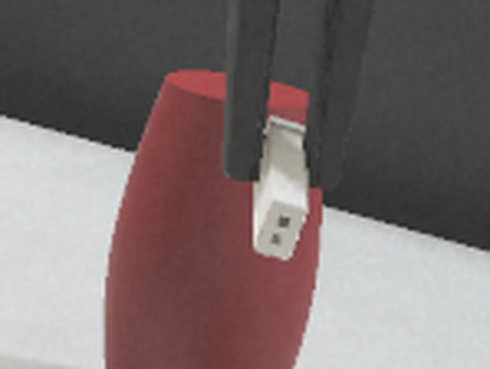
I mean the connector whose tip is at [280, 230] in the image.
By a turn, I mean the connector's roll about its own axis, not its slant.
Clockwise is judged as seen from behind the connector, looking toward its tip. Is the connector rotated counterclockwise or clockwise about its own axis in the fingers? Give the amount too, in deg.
8.8° counterclockwise
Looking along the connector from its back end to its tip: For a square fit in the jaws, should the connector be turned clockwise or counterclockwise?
Clockwise
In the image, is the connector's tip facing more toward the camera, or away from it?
Toward
